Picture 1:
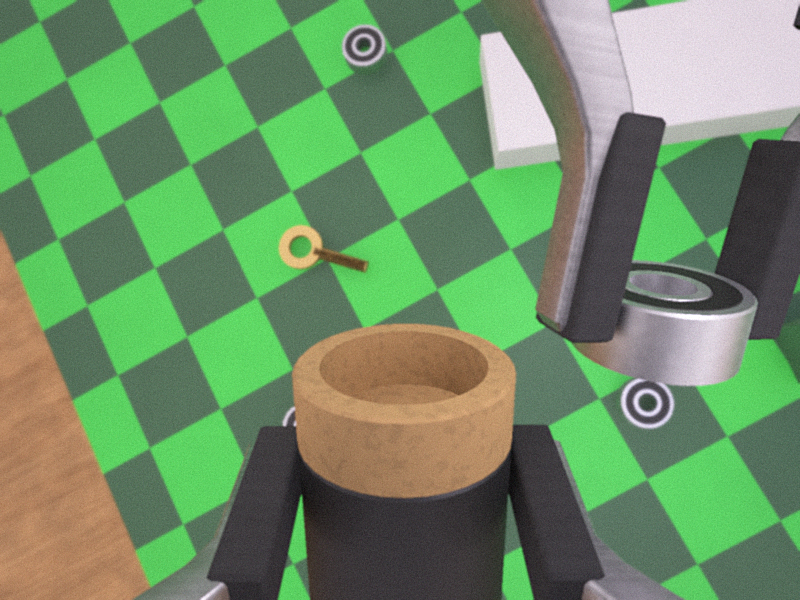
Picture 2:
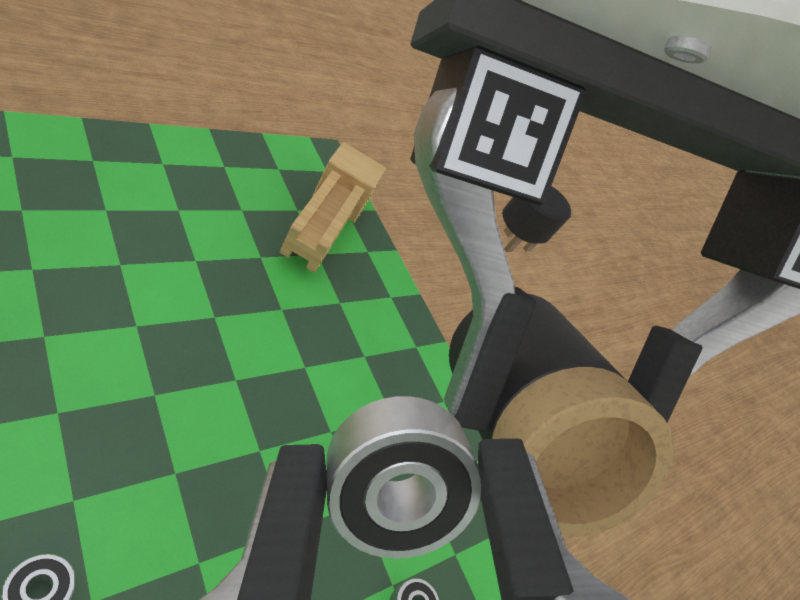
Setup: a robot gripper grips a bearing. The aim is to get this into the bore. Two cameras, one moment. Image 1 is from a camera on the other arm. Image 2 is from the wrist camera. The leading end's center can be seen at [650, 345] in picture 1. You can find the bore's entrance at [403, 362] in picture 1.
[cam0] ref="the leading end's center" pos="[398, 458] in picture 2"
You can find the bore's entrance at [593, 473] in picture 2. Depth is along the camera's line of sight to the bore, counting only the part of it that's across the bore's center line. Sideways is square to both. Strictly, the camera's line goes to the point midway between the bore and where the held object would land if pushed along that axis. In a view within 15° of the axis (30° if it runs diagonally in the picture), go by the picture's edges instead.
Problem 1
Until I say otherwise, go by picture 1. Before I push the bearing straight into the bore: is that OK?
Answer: No. Swing the bearing's tail end 2° to the left and 2° away from the viewer, pivoting on its leading end. Move the bearing 0.0307 m to the left and 0.0107 m toward the viewer. Then slide it straight in.
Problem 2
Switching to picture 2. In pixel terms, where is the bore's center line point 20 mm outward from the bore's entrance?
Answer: [665, 578]
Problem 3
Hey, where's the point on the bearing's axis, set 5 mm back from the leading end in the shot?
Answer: [402, 481]
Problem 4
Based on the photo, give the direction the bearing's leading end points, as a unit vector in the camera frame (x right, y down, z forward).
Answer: [-0.14, -0.35, 0.93]
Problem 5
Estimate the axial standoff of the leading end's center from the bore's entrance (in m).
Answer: 0.0007
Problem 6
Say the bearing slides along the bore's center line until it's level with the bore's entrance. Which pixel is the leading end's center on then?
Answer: [397, 455]
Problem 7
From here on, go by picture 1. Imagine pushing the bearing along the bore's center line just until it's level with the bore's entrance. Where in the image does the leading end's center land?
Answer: [649, 350]
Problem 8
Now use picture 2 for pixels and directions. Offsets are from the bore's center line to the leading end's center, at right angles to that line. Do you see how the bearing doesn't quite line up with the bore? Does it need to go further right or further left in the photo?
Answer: It needs to go further right.
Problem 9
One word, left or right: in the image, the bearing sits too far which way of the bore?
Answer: left
